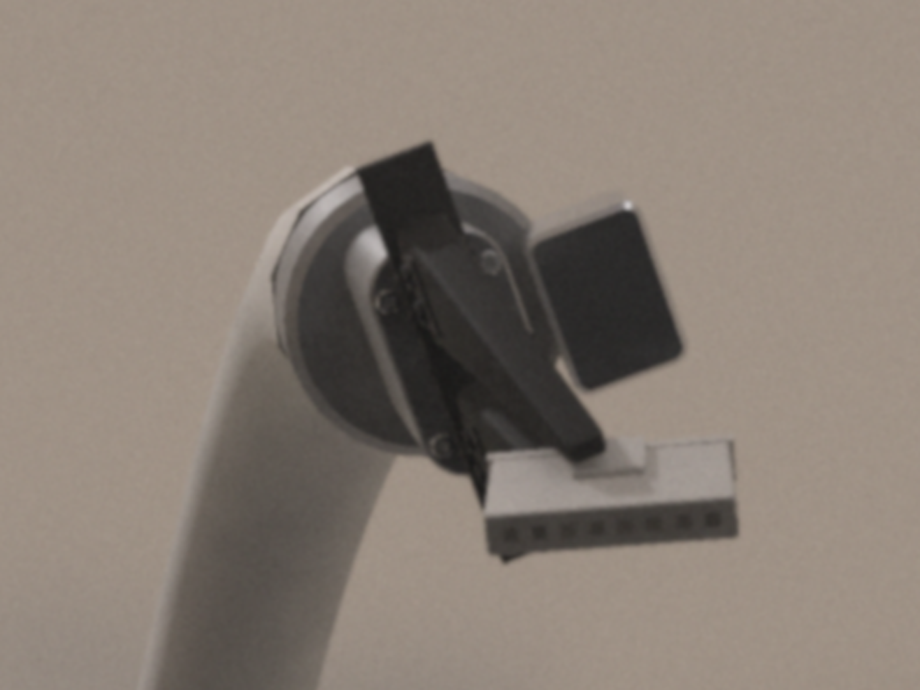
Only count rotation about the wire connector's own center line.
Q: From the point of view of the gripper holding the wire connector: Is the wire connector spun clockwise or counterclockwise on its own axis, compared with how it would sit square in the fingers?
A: Counterclockwise
